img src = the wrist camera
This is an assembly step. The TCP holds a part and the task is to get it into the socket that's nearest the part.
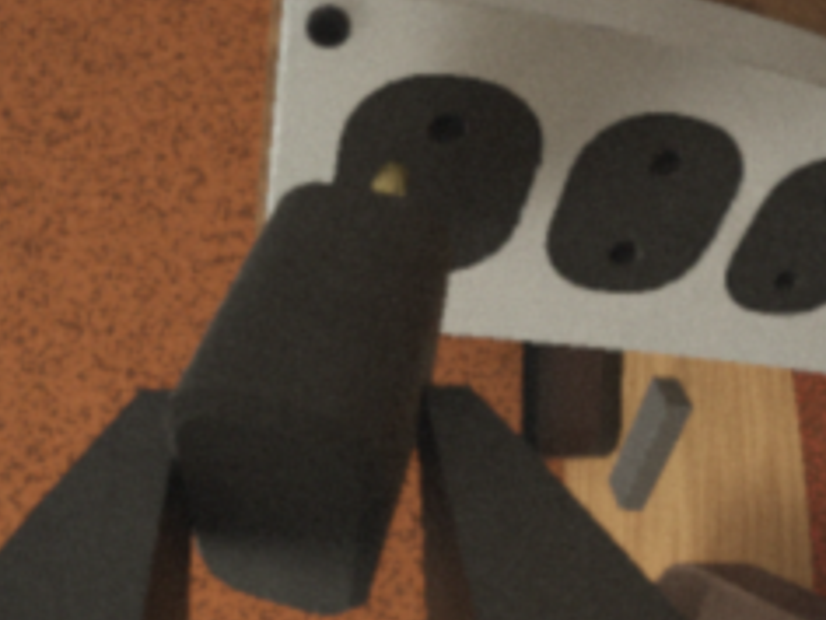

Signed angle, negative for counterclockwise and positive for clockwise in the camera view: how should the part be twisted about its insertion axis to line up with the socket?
6°
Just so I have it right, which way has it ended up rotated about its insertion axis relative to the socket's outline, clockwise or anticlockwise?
Anticlockwise
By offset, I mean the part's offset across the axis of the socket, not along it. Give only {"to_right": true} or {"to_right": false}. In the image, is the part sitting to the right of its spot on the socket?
{"to_right": false}
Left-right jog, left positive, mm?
-7.3 mm
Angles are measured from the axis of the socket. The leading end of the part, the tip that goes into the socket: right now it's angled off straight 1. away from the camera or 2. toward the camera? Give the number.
1
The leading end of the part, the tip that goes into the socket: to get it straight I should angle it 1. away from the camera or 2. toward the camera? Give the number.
2
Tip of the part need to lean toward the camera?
Yes
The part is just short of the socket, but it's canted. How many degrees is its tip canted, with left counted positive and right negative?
-17°
